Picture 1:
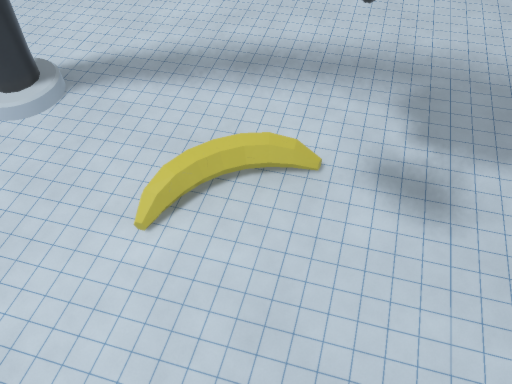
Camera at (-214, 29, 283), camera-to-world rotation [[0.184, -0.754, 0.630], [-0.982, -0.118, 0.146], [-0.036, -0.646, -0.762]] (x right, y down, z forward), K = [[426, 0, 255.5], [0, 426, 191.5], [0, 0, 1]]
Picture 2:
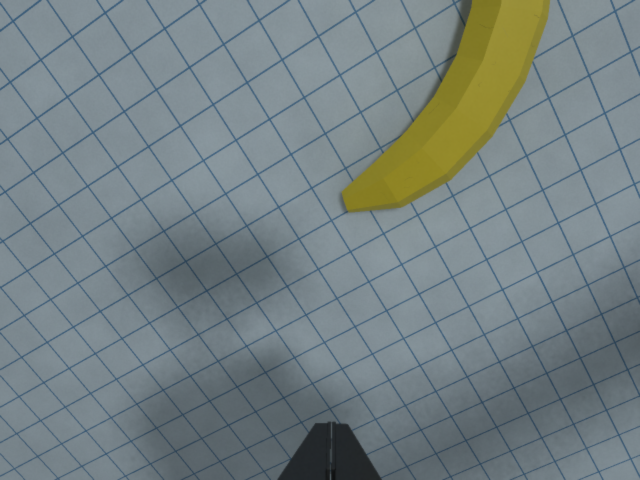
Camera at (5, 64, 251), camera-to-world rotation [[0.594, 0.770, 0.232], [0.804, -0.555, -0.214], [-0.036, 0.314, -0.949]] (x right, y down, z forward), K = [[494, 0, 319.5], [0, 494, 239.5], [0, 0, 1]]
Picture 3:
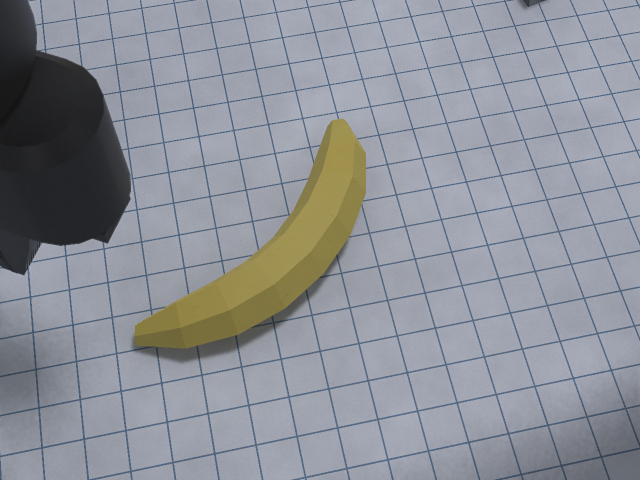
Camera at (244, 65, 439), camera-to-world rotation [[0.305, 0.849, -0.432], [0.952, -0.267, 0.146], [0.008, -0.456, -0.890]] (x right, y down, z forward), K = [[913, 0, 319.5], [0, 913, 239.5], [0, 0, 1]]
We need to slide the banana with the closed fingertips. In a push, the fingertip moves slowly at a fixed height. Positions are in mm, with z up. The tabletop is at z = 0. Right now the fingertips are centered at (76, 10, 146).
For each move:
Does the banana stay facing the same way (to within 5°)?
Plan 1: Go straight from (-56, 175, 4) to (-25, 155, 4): Yes
